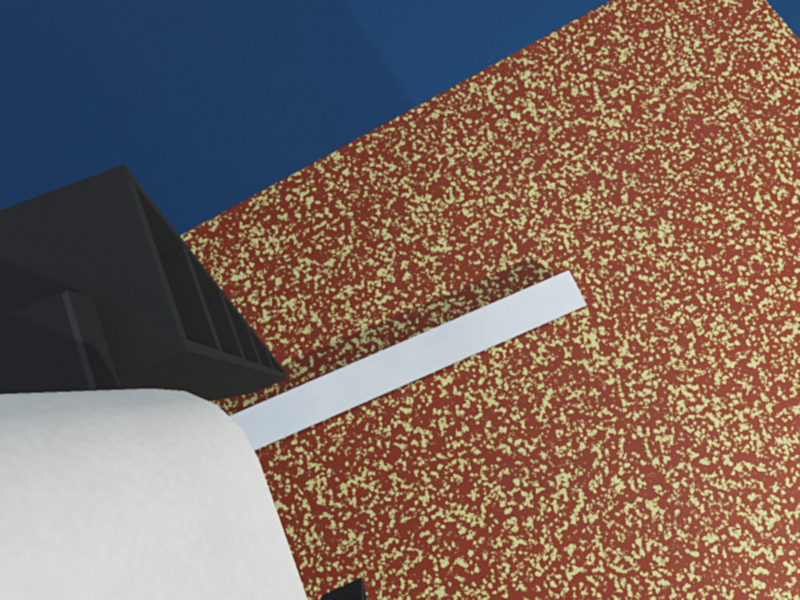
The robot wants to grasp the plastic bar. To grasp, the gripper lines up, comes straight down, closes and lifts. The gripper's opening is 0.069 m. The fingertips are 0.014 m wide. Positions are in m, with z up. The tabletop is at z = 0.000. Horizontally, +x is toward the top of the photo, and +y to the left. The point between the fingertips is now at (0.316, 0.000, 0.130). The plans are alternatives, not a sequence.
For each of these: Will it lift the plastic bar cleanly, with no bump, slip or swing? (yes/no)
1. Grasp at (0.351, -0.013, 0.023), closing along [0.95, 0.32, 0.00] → no
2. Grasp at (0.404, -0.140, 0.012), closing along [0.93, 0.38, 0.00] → yes
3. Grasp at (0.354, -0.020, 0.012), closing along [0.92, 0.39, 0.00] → yes
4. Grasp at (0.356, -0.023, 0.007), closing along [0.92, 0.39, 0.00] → yes
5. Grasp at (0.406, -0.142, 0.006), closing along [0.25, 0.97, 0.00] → no
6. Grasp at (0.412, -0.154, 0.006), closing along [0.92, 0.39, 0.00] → no
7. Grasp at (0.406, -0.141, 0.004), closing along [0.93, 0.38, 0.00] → yes
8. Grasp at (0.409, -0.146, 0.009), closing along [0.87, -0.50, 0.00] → no
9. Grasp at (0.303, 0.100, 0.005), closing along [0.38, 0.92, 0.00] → no
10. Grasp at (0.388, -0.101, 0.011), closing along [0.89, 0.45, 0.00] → yes
